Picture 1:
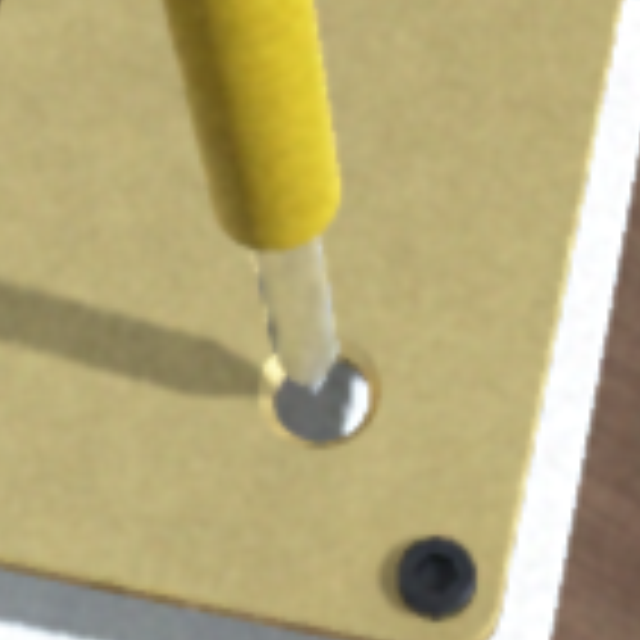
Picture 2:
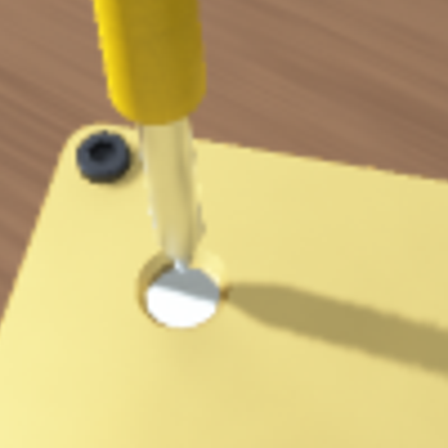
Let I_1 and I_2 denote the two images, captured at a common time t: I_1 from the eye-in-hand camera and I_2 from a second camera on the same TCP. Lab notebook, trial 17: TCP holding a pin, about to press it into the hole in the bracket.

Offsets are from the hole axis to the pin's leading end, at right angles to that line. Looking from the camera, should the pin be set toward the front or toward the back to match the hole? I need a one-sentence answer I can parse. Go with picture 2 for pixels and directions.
It should be set toward the front.
